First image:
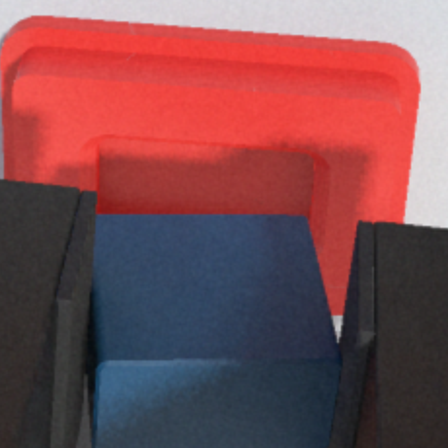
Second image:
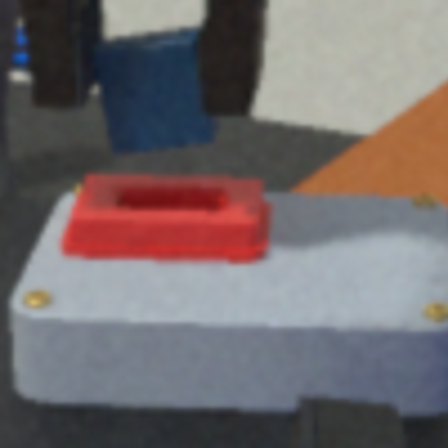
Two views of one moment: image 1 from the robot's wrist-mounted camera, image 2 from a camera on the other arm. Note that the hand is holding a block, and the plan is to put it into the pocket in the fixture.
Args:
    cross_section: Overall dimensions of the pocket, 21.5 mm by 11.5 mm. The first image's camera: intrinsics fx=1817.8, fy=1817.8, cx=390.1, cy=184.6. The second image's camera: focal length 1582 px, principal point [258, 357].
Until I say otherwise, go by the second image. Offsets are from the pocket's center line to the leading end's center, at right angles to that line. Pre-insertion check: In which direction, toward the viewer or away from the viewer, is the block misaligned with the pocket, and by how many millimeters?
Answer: Toward the viewer, 3.3 mm

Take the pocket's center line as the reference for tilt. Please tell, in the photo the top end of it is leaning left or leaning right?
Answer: left

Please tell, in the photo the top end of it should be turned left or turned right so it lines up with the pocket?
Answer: right
